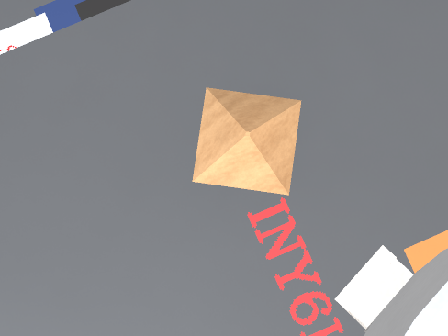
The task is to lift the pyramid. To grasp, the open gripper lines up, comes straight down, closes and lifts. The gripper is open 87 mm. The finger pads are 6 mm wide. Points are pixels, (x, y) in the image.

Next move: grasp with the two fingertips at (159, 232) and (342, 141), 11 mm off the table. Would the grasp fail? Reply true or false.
true
